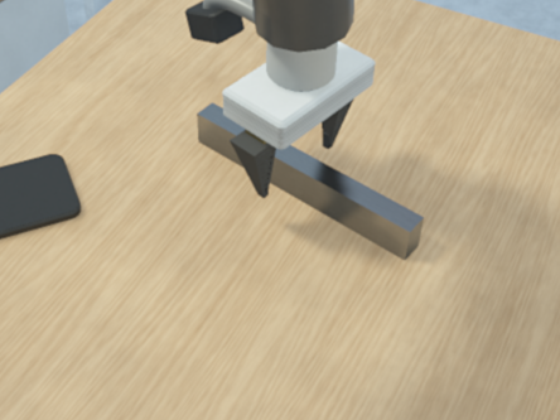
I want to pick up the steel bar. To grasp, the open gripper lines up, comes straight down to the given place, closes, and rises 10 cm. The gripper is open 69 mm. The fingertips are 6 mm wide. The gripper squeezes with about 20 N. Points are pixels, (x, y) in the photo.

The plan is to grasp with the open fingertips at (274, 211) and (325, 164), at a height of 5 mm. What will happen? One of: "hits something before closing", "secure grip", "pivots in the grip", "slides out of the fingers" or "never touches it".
secure grip
